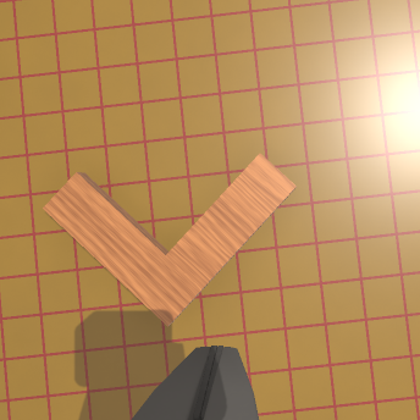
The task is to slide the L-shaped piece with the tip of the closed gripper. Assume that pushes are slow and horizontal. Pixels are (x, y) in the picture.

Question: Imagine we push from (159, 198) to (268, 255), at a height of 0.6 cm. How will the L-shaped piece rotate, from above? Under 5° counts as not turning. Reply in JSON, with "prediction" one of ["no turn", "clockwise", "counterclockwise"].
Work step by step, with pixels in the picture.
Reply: In the picture, it goes mostly right.
The center of mass is at (173, 235).
The push's line passes above the center of mass.
Pushing right, above the center of mass, turns it clockwise.
Answer: {"prediction": "clockwise"}
